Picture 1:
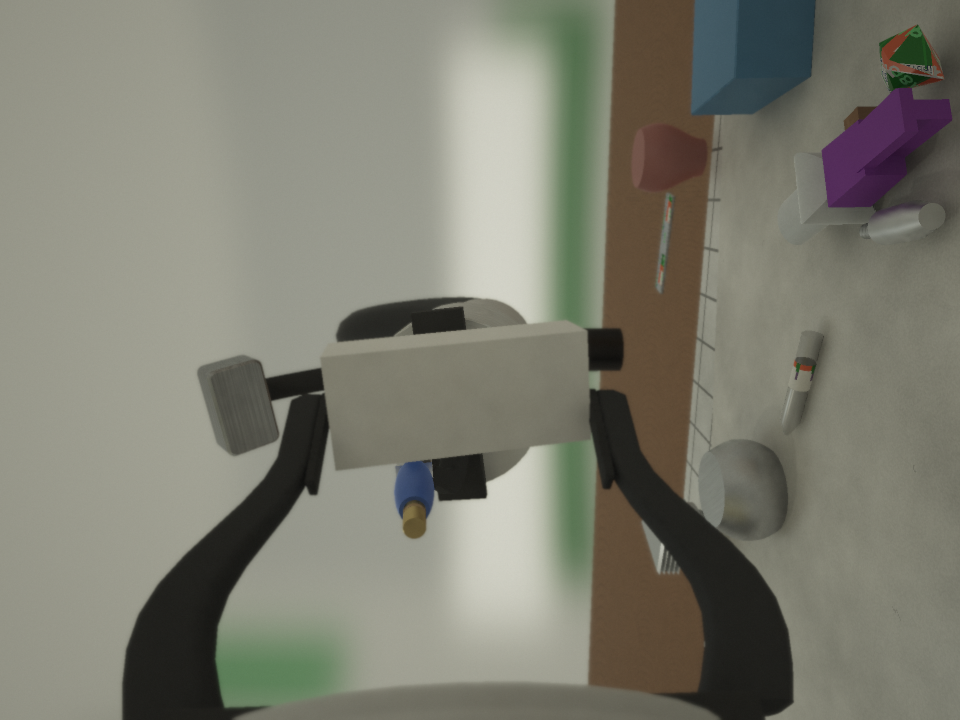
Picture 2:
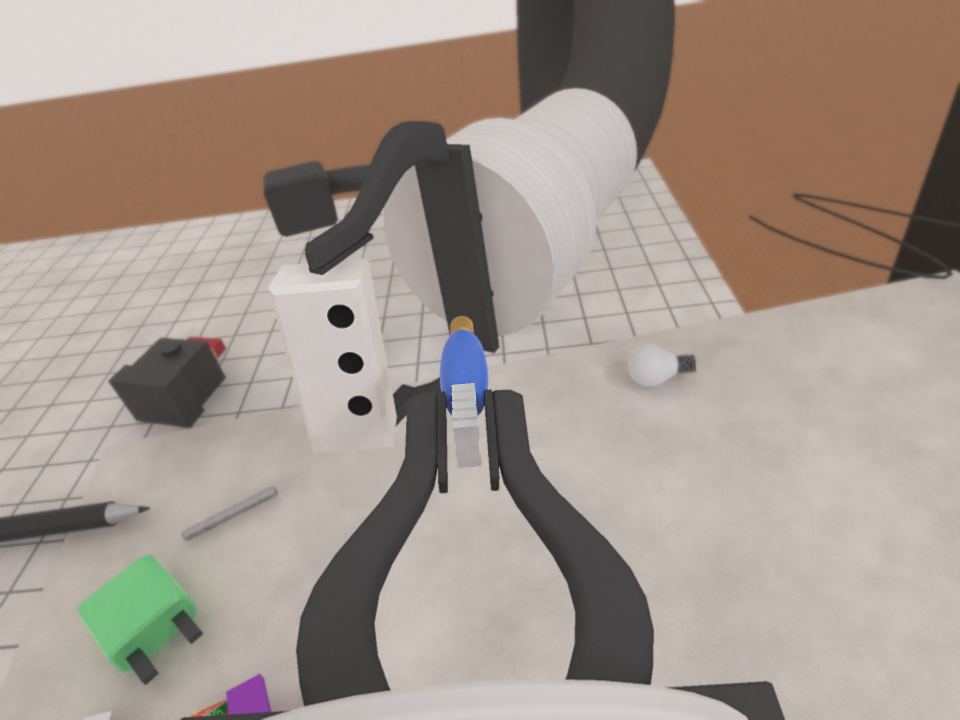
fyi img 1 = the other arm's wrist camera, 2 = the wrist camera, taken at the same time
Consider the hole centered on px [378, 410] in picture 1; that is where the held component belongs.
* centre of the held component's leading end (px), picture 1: (414, 528)
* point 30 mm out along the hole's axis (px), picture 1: (381, 382)
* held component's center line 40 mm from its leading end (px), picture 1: (414, 471)
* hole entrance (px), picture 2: (340, 316)
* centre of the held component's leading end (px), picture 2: (461, 325)
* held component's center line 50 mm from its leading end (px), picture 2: (466, 432)
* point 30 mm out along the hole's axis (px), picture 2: (322, 369)
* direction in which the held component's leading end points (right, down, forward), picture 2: [-0.05, -0.53, 0.85]
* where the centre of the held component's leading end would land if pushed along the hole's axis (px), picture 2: (461, 323)
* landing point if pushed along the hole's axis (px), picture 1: (414, 530)
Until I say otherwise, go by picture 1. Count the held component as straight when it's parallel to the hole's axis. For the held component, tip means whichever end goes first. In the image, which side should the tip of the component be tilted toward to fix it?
Right
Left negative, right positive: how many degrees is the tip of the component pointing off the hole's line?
-2°
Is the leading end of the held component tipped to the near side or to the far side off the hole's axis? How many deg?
0°
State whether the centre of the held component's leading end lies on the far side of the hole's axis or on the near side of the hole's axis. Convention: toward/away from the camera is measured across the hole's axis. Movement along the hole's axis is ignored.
far side
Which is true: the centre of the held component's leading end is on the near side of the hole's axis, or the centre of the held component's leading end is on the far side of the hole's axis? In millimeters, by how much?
far side, 34 mm
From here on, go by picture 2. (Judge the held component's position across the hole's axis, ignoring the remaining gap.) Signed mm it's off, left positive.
-35 mm
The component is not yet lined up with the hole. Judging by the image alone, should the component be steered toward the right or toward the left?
Toward the left
